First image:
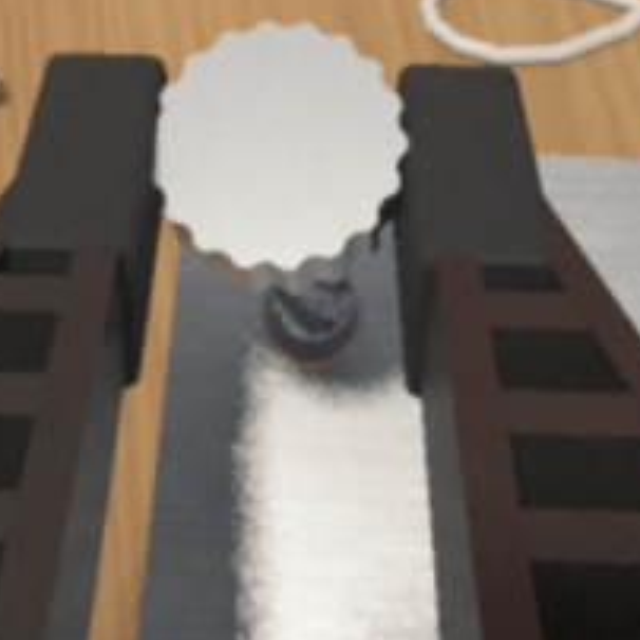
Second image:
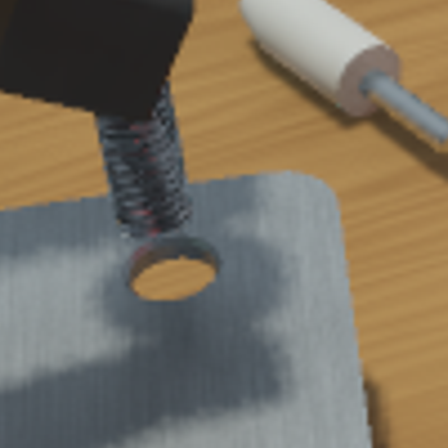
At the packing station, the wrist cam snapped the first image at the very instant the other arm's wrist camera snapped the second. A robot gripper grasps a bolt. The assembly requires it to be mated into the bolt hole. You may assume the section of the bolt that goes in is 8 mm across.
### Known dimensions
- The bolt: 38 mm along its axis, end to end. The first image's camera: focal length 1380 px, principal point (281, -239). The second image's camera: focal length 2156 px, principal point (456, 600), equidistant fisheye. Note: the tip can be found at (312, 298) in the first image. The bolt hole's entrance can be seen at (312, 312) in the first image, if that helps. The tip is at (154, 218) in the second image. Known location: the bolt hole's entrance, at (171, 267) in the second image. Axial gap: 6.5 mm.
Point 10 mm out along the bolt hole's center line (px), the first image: (312, 279)
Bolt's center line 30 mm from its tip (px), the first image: (285, 178)
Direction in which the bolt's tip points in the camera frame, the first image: [0.09, 0.62, 0.78]
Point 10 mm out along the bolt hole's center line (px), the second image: (156, 190)
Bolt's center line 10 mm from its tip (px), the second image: (138, 134)
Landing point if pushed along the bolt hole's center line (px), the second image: (164, 268)
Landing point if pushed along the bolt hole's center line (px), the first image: (312, 320)
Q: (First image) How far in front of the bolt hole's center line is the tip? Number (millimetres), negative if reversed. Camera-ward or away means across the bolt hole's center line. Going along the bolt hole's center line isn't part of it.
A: 1
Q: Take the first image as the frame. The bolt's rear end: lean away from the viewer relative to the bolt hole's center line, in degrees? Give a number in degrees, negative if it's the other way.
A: 0
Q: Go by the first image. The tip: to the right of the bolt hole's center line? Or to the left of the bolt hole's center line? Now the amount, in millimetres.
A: 0 mm
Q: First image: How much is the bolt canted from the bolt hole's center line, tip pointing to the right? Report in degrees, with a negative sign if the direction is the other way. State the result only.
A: 4
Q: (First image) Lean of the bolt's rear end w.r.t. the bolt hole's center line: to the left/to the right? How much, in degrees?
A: Left, 4°
